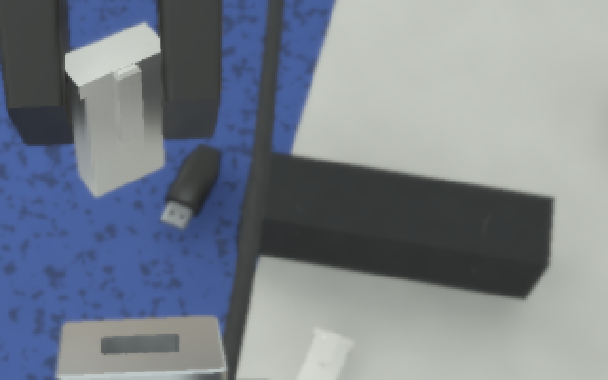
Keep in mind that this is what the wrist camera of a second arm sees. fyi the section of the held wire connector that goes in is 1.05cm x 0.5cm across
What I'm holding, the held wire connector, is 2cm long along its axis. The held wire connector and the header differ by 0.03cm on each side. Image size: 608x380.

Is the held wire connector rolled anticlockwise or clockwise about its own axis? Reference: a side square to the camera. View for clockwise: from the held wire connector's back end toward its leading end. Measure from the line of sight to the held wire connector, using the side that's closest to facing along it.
Anticlockwise
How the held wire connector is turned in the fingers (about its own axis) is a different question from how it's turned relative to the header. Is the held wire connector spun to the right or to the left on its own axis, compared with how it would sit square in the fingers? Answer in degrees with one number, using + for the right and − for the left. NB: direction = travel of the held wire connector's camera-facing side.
+28
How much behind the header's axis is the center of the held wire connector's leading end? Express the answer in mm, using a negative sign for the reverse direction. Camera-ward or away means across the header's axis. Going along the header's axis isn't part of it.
+2.6
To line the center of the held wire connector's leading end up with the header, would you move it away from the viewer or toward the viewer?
Toward
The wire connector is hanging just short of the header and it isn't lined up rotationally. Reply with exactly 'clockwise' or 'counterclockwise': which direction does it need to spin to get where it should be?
clockwise
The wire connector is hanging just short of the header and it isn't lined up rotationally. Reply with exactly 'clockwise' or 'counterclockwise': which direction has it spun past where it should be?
counterclockwise
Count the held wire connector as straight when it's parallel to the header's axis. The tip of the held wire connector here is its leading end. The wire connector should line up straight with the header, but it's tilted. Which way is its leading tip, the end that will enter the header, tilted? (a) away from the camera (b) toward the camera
a
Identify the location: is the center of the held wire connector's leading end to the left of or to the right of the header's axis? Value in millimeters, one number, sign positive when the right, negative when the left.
-1.3
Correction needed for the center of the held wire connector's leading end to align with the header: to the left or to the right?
Right
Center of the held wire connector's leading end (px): (121, 171)
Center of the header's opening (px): (140, 344)
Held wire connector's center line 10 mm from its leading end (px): (117, 114)
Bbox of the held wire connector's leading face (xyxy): [77, 144, 165, 199]
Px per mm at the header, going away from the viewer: 3.2
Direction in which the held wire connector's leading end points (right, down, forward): [0.01, 0.55, 0.84]
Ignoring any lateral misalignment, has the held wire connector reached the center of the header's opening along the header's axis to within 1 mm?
No
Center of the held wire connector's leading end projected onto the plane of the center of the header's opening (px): (130, 336)
